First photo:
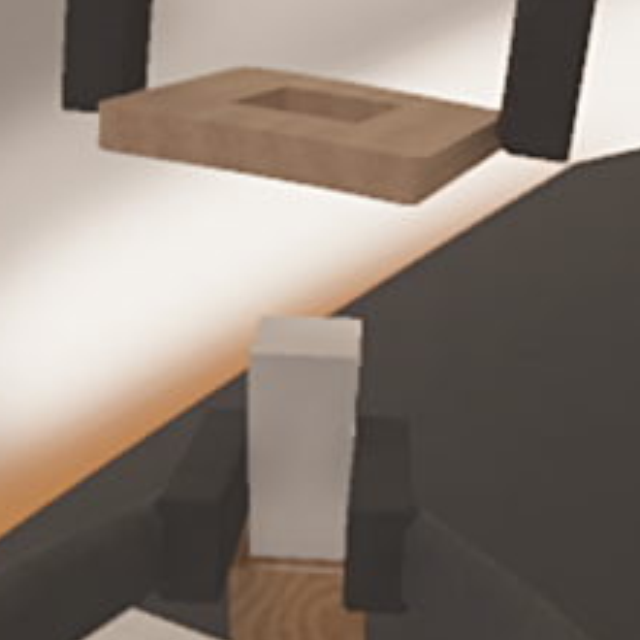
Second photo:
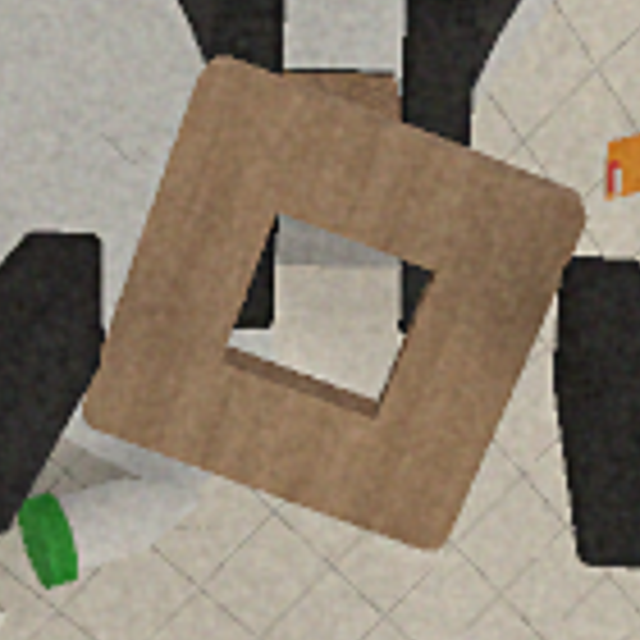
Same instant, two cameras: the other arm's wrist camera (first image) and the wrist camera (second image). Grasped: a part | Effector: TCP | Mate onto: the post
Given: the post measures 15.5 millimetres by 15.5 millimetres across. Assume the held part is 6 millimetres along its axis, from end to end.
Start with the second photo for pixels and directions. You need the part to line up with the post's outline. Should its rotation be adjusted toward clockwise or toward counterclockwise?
It should be adjusted toward counterclockwise.
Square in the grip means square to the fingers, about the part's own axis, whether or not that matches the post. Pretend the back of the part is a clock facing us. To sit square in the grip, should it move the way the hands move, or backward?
It should move backward, 18.8°.
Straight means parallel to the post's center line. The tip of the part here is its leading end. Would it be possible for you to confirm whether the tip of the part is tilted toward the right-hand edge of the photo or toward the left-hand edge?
It is tilted toward the right-hand edge.
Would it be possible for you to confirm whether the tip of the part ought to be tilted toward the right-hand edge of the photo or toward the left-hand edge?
It ought to be tilted toward the left-hand edge.
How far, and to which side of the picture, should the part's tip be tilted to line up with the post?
3.9° to the left
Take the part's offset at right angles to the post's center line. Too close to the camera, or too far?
Too close.
